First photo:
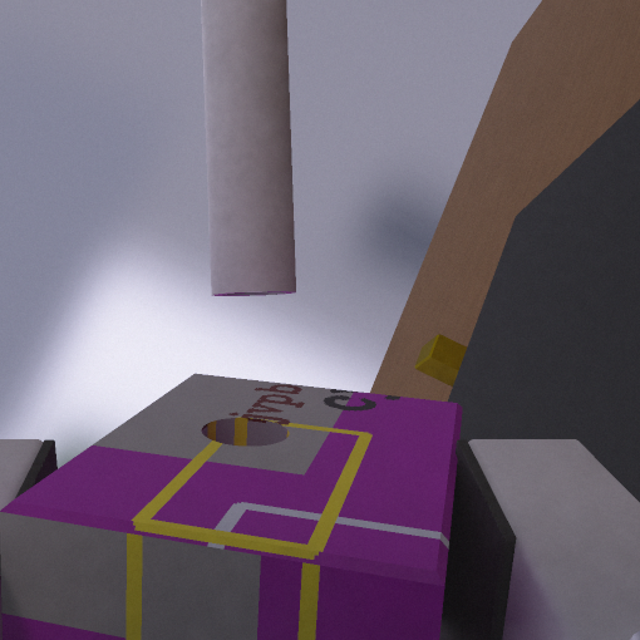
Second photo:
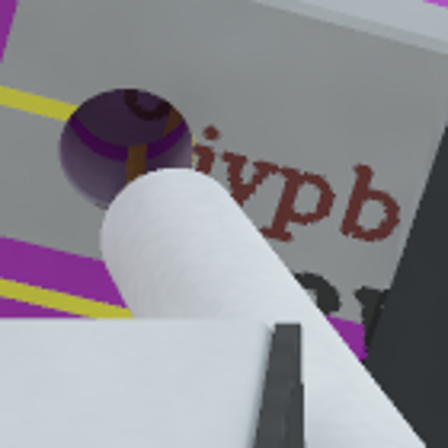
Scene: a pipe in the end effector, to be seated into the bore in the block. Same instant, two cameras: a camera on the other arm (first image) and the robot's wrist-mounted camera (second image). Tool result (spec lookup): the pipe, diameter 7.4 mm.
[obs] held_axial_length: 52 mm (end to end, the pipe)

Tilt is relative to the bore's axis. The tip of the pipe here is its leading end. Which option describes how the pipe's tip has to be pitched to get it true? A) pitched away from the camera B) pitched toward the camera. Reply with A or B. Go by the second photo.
B
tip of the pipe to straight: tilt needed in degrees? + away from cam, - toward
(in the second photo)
-5°
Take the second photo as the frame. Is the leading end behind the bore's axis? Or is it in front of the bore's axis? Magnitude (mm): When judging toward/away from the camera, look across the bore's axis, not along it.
0 mm
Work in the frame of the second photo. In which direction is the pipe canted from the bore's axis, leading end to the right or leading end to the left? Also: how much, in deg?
12 deg left
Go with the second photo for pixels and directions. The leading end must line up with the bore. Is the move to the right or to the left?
left
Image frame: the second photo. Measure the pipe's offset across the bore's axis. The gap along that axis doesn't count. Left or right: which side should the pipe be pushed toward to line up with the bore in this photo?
left
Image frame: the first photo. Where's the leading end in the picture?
(253, 293)
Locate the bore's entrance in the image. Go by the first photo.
(245, 431)
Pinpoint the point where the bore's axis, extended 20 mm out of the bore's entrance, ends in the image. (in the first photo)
(255, 198)
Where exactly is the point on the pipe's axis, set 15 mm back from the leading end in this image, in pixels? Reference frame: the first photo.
(247, 120)
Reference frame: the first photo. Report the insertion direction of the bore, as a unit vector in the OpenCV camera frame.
[-0.04, 0.97, 0.22]
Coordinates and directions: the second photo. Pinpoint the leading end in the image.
(171, 235)
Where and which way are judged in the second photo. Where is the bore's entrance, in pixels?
(126, 151)
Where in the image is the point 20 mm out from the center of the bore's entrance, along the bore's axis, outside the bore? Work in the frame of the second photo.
(117, 299)
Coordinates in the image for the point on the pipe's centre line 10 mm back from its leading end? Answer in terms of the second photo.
(213, 301)
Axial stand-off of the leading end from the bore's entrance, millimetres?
12 mm
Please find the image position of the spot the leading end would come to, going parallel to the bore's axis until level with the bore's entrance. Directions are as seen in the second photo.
(171, 155)
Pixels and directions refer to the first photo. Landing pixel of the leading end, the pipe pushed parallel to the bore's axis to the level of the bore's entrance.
(248, 422)
